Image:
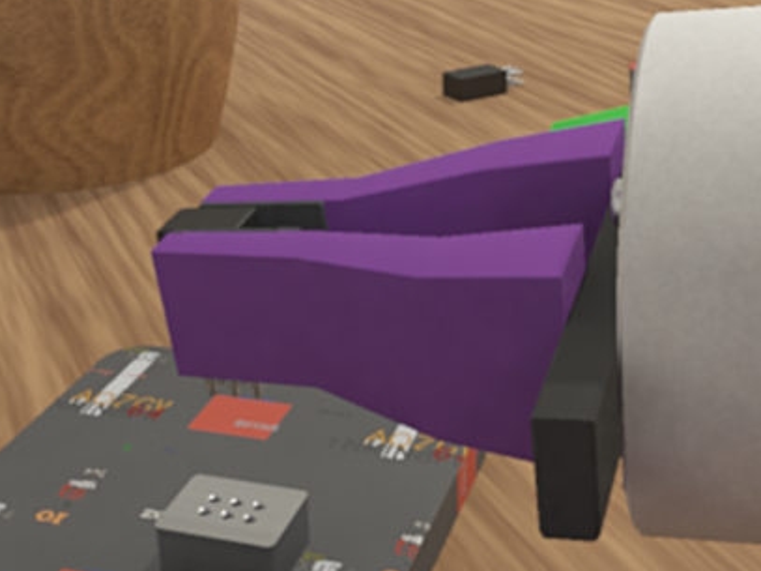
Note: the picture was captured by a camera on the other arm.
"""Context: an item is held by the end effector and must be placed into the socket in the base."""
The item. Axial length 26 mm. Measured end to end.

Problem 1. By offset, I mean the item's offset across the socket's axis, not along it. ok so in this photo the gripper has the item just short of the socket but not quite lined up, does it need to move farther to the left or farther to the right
farther to the left
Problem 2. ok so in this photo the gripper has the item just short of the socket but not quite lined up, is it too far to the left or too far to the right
too far to the right
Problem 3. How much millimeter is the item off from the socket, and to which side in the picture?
2.6 mm to the right
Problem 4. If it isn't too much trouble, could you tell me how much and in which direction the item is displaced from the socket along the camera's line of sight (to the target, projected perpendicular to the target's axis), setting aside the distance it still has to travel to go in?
5.7 mm away from the camera
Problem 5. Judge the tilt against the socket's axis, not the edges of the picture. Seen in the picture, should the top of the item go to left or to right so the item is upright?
right
